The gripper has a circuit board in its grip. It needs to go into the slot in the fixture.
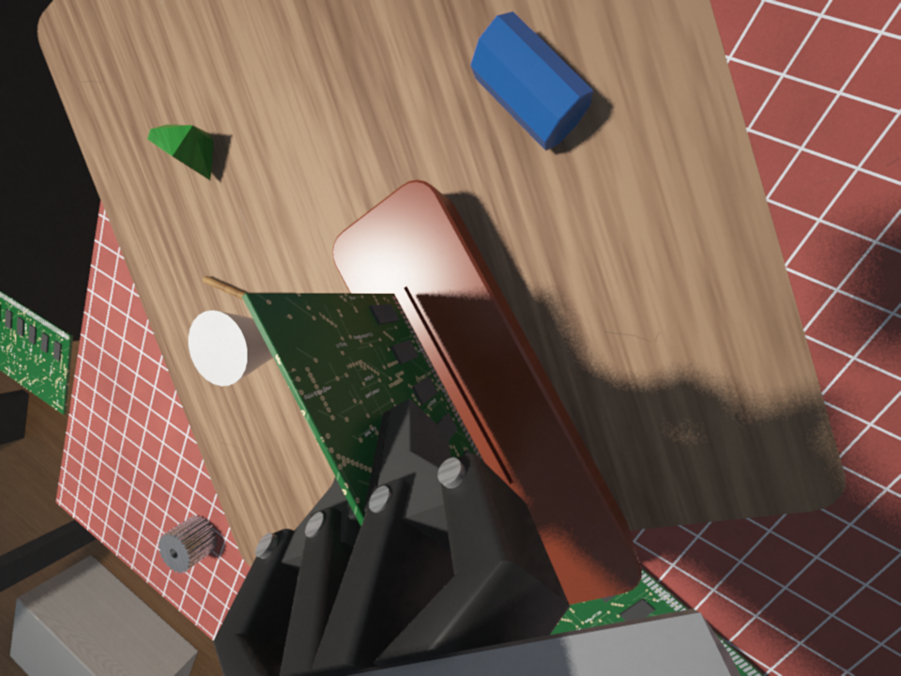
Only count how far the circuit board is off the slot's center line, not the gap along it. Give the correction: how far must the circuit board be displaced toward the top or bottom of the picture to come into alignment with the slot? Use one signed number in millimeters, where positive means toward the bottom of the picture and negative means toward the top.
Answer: -3 mm
